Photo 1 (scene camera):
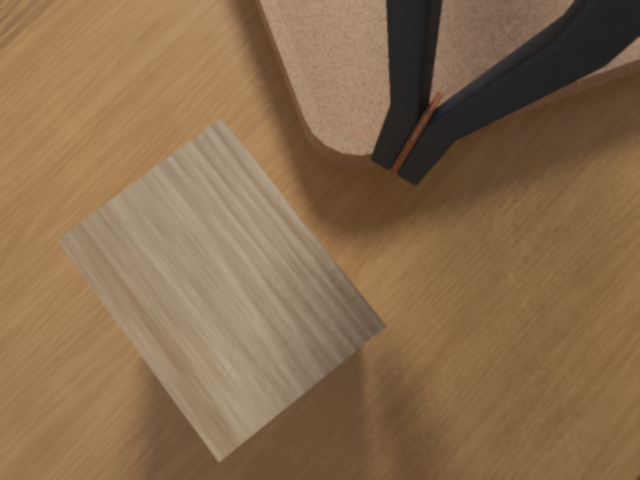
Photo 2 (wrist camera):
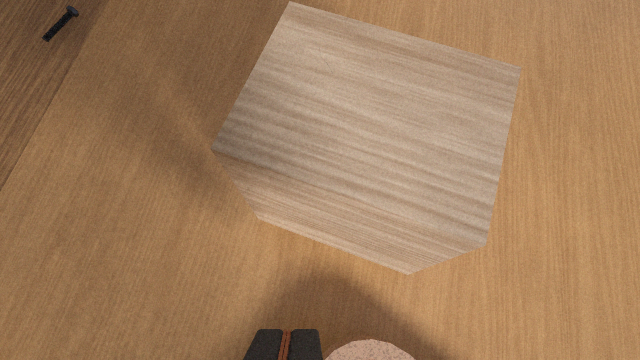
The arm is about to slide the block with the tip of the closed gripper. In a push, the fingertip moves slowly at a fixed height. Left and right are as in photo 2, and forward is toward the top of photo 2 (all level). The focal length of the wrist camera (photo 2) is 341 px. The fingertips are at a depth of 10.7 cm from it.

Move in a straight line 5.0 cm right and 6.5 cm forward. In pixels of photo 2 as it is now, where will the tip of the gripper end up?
(425, 158)

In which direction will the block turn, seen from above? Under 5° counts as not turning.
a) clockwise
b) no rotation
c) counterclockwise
c

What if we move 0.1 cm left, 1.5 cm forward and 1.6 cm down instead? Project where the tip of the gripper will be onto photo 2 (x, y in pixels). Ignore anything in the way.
(290, 298)

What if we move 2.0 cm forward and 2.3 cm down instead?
(294, 285)

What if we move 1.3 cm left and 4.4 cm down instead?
(266, 336)

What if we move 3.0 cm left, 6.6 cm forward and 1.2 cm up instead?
(206, 140)
